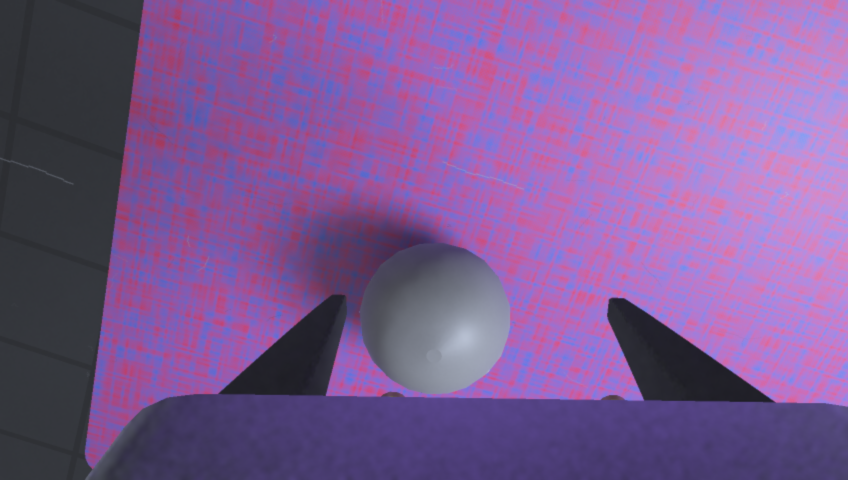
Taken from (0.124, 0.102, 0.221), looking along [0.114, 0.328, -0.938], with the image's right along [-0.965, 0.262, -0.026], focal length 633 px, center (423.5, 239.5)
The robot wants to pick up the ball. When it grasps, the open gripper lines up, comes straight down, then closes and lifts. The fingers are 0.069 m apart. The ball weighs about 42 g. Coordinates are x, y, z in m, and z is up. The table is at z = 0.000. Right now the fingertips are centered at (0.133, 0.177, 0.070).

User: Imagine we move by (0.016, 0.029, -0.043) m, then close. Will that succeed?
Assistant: Yes

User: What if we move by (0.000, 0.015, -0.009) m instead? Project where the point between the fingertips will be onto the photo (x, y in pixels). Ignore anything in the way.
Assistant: (487, 338)

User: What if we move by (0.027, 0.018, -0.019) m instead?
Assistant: (402, 348)

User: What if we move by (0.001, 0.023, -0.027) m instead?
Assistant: (484, 331)

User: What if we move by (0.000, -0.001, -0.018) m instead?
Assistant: (472, 276)

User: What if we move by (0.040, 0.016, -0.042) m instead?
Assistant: (366, 318)

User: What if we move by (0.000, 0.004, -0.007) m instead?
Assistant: (478, 307)

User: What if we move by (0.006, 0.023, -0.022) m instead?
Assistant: (472, 344)
